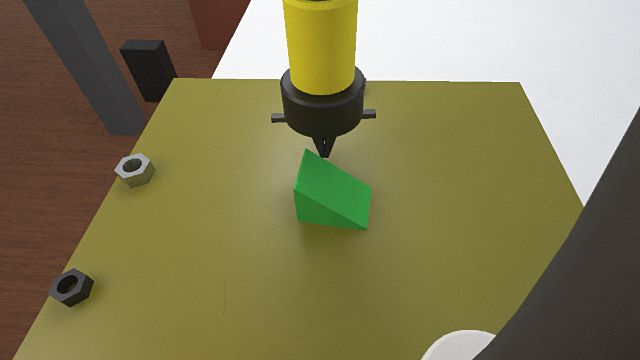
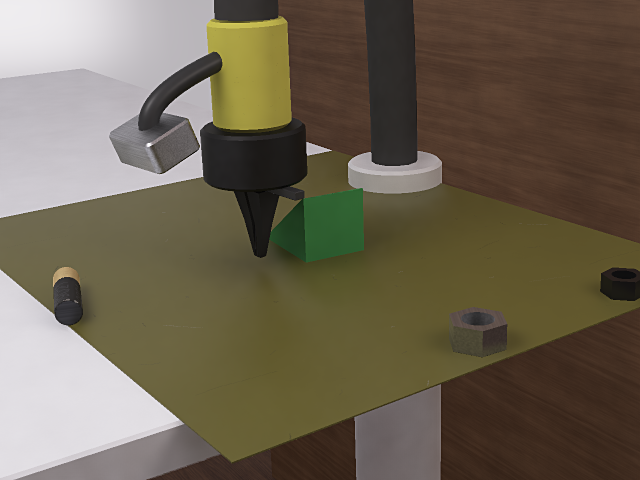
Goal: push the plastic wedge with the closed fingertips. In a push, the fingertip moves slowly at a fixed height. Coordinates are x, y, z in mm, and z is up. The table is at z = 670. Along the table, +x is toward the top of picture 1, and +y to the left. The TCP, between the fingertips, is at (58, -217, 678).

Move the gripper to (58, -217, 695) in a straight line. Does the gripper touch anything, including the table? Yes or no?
No
